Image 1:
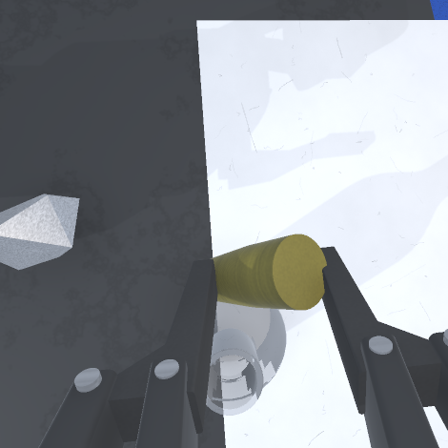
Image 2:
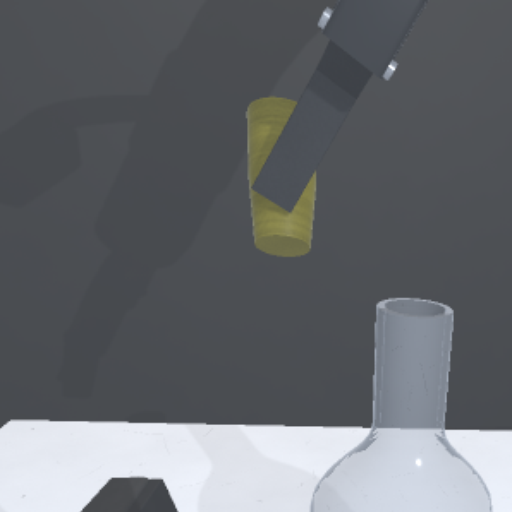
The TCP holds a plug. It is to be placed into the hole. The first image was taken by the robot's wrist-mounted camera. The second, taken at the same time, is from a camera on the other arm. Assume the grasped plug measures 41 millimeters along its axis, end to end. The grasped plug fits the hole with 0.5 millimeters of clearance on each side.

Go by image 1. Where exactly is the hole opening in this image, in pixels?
[231, 381]

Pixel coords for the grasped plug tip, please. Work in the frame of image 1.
[219, 278]

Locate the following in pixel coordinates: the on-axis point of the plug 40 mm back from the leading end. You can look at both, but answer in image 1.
[298, 271]

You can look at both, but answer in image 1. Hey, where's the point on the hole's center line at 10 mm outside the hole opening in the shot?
[231, 390]

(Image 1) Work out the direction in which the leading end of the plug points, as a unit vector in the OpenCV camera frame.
[-0.63, 0.16, 0.76]

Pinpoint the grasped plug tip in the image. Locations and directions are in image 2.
[282, 246]

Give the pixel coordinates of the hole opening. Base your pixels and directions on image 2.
[415, 307]

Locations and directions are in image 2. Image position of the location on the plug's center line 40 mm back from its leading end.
[282, 123]

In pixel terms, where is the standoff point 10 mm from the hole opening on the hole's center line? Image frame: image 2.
[417, 276]

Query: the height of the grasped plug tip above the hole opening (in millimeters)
16.1 mm

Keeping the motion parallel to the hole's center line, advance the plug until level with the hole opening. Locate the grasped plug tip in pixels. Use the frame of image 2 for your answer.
[284, 299]

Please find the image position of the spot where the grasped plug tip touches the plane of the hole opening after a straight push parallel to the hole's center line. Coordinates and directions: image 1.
[220, 276]

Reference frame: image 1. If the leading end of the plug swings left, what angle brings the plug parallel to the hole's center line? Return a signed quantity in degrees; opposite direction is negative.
-32

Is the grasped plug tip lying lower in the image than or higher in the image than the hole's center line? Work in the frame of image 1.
higher

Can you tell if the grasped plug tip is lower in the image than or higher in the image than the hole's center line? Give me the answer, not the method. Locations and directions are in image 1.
higher

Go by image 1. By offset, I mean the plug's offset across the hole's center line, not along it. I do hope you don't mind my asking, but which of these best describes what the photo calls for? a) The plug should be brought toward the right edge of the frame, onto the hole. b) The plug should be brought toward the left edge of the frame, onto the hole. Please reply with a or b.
a

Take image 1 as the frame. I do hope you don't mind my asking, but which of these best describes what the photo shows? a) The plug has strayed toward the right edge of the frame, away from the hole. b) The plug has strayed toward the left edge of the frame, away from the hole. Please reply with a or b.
b

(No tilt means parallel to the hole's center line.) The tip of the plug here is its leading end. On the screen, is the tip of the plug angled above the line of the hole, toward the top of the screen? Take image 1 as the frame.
No

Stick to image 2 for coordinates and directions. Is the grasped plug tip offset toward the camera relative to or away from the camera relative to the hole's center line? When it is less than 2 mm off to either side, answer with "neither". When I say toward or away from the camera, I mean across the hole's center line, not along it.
neither
